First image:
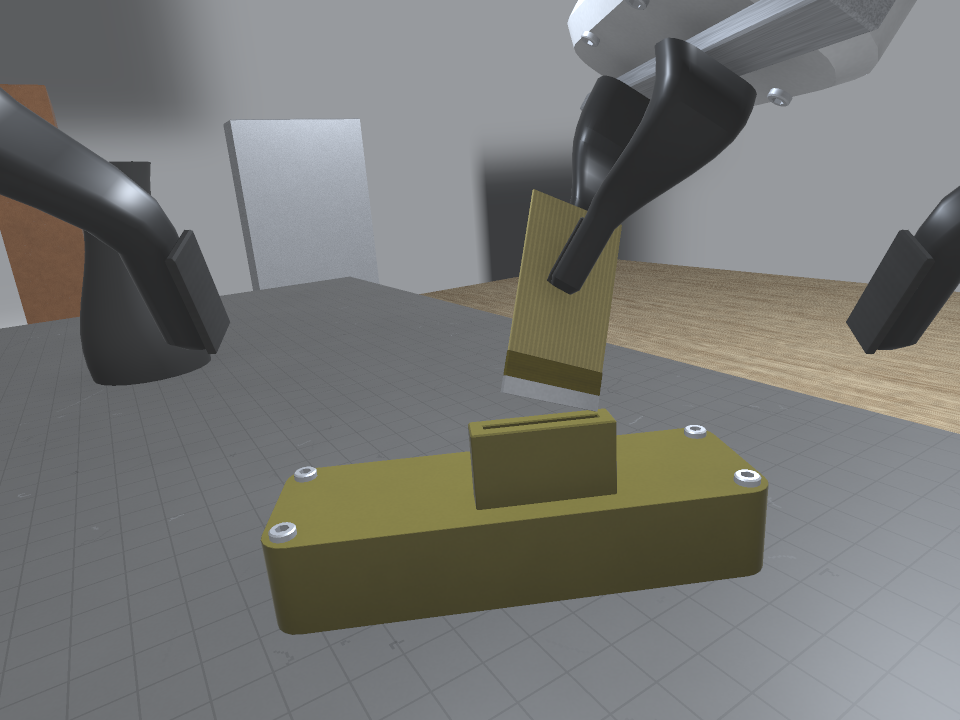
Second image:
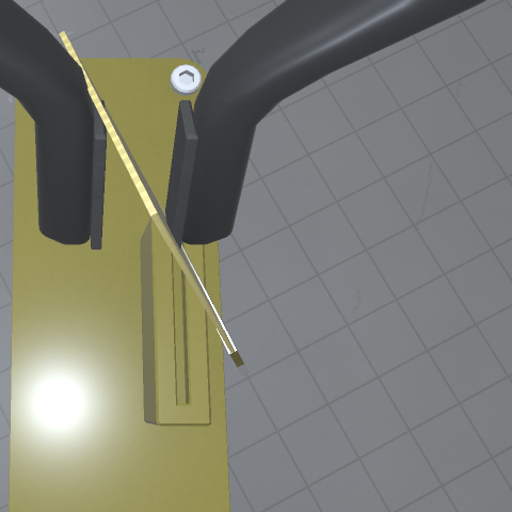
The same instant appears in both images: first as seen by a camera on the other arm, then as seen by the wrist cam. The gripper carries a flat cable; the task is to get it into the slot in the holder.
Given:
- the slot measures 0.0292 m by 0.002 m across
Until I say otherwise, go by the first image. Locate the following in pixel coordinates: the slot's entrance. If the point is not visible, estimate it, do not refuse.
[540, 421]
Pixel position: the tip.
[551, 402]
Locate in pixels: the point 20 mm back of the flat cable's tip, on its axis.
[562, 322]
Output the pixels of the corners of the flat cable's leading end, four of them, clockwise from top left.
[500, 392], [503, 392], [597, 411], [594, 411]
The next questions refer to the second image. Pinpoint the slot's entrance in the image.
[180, 315]
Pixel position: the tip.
[206, 297]
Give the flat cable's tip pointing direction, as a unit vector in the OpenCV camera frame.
[0.37, 0.44, 0.82]
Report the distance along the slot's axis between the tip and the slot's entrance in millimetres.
6.0 mm
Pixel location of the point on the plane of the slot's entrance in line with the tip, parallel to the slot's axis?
[199, 302]
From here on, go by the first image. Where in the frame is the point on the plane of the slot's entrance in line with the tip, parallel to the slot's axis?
[552, 425]
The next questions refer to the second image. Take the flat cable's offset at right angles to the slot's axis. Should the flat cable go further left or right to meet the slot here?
left
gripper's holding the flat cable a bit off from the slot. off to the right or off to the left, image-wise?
to the right
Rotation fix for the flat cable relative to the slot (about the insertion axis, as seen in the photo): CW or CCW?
CW
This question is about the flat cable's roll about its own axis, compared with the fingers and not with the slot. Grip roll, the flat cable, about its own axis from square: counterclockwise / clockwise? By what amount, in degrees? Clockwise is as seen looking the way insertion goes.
19° counterclockwise
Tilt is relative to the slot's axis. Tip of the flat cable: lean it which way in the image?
Left
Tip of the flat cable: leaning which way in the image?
Right
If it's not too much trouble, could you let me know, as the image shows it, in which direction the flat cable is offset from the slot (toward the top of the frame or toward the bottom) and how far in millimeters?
Toward the top of the frame, 2.1 mm
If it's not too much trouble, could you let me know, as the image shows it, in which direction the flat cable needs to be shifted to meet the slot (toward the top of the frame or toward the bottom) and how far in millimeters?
Toward the bottom of the frame, 2.1 mm
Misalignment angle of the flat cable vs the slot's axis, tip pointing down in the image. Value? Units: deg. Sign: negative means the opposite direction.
15
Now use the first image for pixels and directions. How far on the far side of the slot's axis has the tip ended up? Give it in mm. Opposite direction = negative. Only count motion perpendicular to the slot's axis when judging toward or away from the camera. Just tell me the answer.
-2.8
